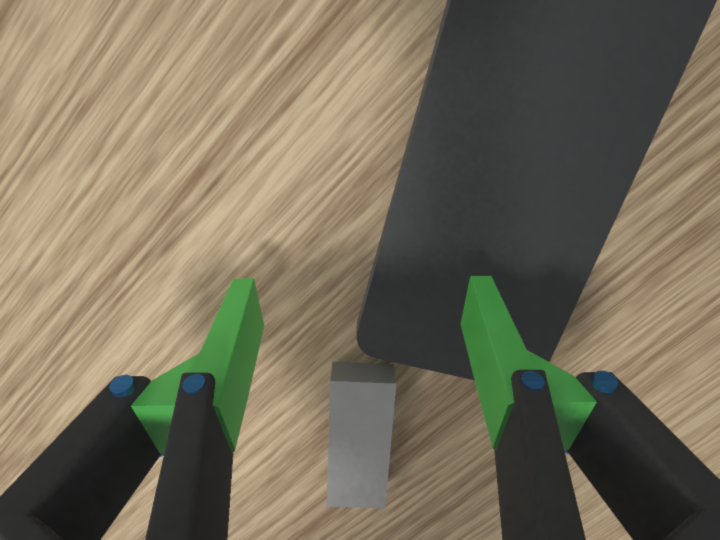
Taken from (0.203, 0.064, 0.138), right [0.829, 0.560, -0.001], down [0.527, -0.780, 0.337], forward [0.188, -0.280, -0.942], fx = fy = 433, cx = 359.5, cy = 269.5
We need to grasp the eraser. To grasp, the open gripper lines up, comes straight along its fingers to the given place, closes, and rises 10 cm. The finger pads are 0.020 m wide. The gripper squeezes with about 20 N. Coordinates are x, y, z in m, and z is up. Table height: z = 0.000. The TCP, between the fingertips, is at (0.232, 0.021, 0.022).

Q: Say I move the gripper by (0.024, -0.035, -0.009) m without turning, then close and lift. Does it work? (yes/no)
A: yes

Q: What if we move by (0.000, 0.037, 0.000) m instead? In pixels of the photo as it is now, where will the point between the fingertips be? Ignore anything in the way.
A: (440, 197)
